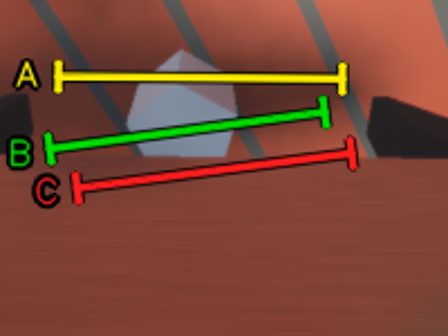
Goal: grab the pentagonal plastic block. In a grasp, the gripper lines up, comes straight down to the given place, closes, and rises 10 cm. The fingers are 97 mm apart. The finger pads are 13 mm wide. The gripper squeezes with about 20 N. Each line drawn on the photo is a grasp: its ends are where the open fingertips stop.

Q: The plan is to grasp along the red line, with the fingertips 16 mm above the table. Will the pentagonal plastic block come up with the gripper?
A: No
